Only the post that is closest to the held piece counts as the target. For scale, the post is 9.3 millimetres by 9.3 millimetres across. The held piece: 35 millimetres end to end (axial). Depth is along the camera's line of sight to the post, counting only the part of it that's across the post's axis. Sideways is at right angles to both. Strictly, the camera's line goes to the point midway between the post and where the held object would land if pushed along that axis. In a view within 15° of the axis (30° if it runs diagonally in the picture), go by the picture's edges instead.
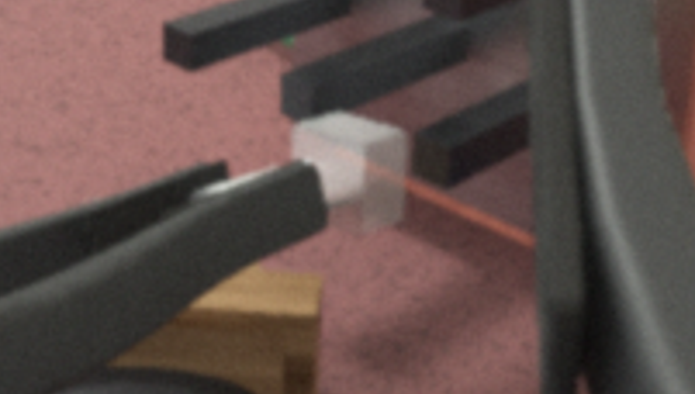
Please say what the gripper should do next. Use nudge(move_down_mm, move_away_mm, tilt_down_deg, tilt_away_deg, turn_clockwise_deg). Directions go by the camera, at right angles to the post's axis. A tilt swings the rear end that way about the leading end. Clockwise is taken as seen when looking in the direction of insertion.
nudge(4.2, 3.3, 5, 4, 7)

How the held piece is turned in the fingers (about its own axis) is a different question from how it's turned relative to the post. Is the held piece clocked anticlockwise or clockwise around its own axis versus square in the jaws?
Clockwise

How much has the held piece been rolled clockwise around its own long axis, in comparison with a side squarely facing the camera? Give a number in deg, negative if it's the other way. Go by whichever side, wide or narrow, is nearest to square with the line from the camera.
26.7

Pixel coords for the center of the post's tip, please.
(430, 161)

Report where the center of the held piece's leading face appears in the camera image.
(369, 166)

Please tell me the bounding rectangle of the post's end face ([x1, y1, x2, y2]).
[410, 132, 450, 190]

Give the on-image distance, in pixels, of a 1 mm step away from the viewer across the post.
3.6

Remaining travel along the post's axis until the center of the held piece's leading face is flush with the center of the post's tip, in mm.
17.7 mm

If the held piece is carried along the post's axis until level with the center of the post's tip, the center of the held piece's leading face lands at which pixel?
(431, 136)
